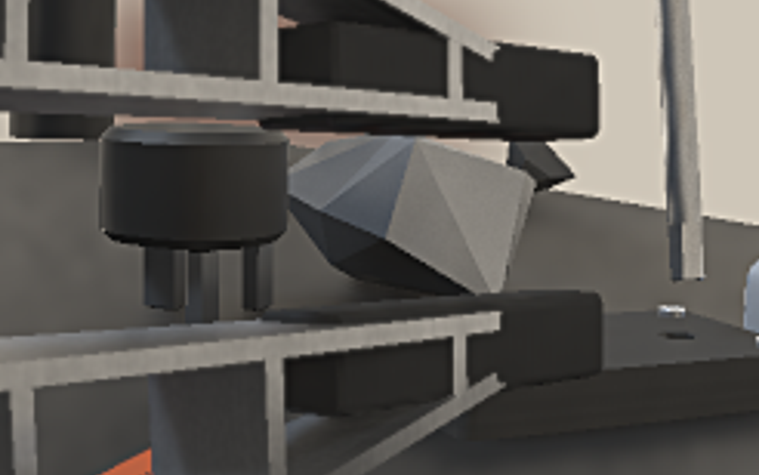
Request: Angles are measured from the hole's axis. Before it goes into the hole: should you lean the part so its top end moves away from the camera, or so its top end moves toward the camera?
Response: toward
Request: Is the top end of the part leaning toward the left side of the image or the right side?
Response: Left side
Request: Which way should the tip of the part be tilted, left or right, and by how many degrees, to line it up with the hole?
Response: Left, 6.3 degrees
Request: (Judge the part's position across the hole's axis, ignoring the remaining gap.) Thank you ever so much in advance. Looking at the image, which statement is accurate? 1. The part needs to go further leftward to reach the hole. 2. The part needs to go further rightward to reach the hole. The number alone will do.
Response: 1
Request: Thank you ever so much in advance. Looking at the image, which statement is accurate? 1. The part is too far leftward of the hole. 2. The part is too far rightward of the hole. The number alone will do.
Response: 2
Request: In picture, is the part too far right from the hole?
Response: Yes
